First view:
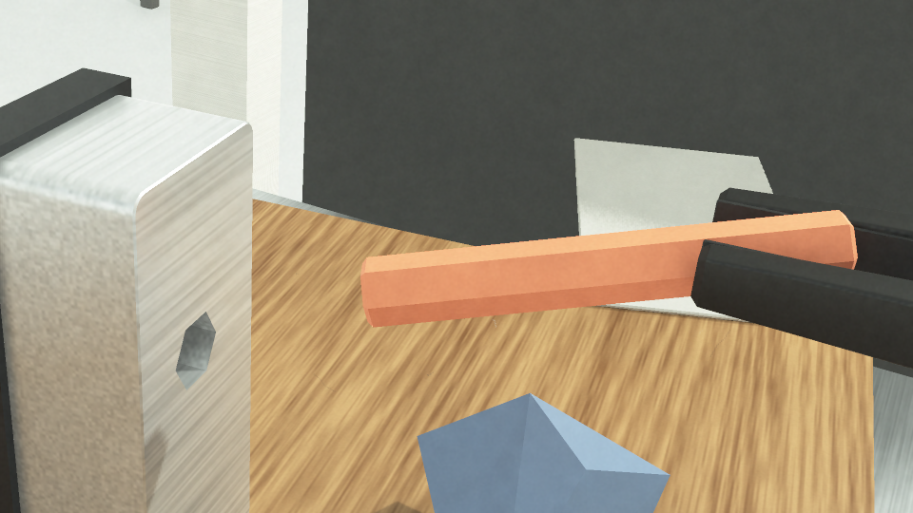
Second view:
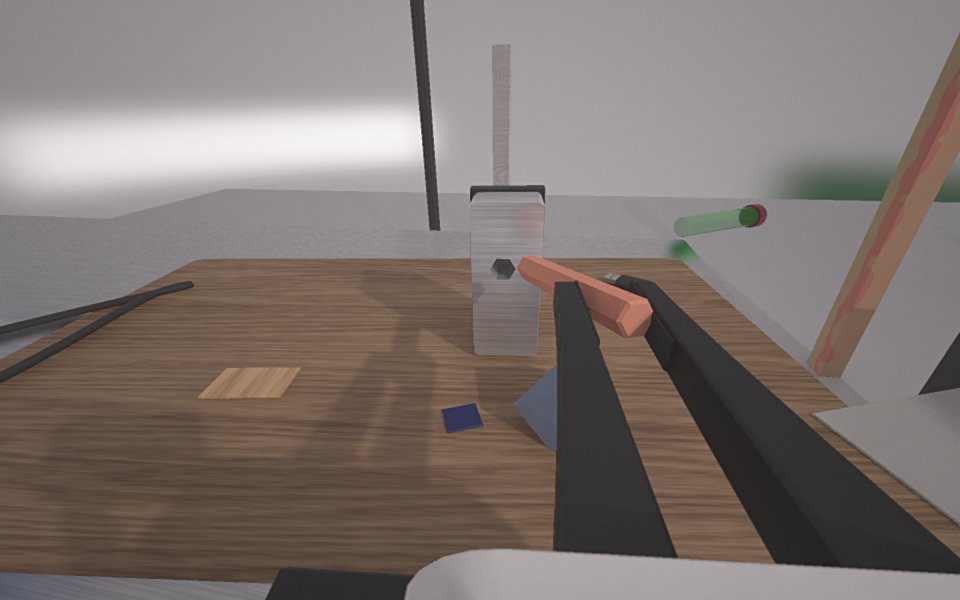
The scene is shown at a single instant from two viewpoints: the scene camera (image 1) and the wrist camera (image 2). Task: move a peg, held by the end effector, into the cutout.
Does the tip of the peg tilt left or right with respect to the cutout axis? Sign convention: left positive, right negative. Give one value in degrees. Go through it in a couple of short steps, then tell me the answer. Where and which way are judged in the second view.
Tip at (528, 266)
50 mm back along its center line: (576, 290)
If it were straight, that would be at (532, 317)
The difference has a component of 43.9 px right
At about 2.72 px/mm, that's 43.9 / 2.72 = 16.1 mm
Its rear end leans asin(16.1 / 50) = 19° that way, so its tip points left
Answer: 19
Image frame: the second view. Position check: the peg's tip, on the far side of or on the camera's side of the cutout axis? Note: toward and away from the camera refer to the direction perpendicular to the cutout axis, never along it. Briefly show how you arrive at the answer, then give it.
The second view: tip at (528, 266), cutout at (502, 269)
The first view: tip at (365, 292), cutout at (196, 350)
Let g be the gap along the axis, d the offset away from the second view's camera, and s the offset to the right in the second view
s ≈ 13.3 mm
In the second view it looks -1.8 mm out along the axis: 0.38 g + 0.92 d - 0.07 s = -1.8
In the first view it looks 25.7 mm out along the axis: 0.91 g + 0.26 d + 0.33 s = 25.7
Solving: g = 26.9 mm, d = -12.0 mm
Answer: camera's side
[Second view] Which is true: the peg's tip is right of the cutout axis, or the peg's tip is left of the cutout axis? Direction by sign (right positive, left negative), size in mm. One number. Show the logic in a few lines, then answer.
Tip at (528, 266), cutout at (502, 269)
Gap along the axis ≈ 26.9 mm
Pushed straight in, it lands at (526, 248)
Its miss has a component of 23.8 px right
Scale that way ≈ 1.78 px/mm
Offset = 23.8 / 1.78 = 13.4 mm
Answer: 13.4
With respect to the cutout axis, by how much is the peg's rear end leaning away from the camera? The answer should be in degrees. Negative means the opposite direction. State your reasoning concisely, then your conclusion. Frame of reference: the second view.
Tip at (528, 266)
50 mm back along its center line: (576, 290)
If it were straight, that would be at (532, 317)
The difference has a component of 21.8 px towards the camera
At about 2.38 px/mm, that's 21.8 / 2.38 = 9.2 mm
Its rear end leans asin(9.2 / 50) = 11° that way, so its tip points away from the camera
Answer: -11
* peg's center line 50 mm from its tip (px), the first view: (644, 265)
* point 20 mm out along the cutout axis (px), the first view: (297, 377)
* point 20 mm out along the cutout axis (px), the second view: (502, 283)
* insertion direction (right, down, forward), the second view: [0.07, -0.47, 0.88]
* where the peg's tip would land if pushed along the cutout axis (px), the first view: (230, 260)
